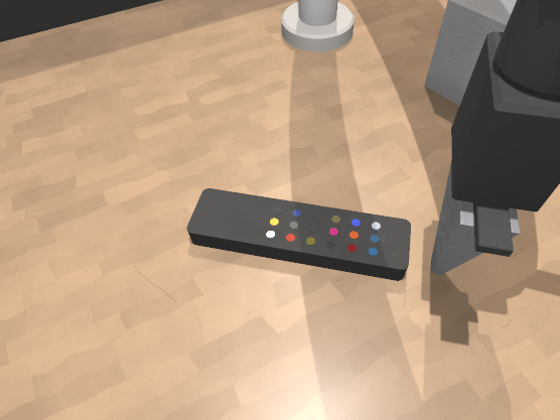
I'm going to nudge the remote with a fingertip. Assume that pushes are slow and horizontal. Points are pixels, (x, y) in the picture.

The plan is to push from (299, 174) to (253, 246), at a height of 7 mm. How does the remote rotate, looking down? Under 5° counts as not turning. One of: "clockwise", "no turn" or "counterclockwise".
counterclockwise
